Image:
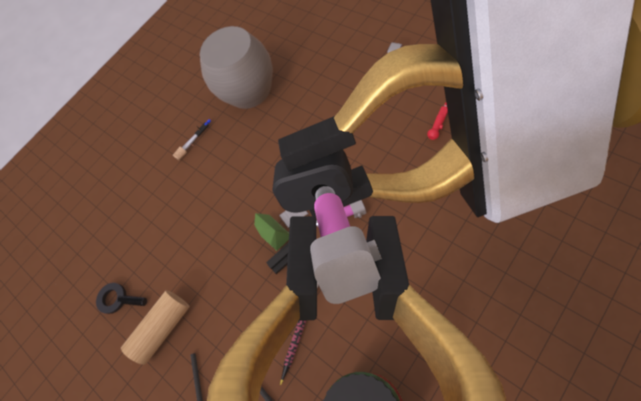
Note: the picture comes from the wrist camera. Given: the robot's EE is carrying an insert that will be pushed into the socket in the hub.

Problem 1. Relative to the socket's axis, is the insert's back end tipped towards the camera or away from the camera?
towards

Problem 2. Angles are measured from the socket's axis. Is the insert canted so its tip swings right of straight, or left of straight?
Left

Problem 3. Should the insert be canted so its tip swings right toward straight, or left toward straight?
Right

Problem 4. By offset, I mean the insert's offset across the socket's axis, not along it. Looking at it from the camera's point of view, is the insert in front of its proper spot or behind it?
front

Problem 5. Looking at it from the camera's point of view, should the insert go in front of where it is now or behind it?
behind
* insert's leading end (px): (325, 194)
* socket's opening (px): (321, 191)
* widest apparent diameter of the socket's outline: 20 px
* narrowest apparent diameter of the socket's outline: 15 px
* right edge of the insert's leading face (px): (334, 194)
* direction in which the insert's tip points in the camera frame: [-0.12, -0.46, 0.88]
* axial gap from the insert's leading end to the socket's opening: 0.010 m
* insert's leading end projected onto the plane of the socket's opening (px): (324, 179)
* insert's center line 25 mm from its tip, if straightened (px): (326, 239)
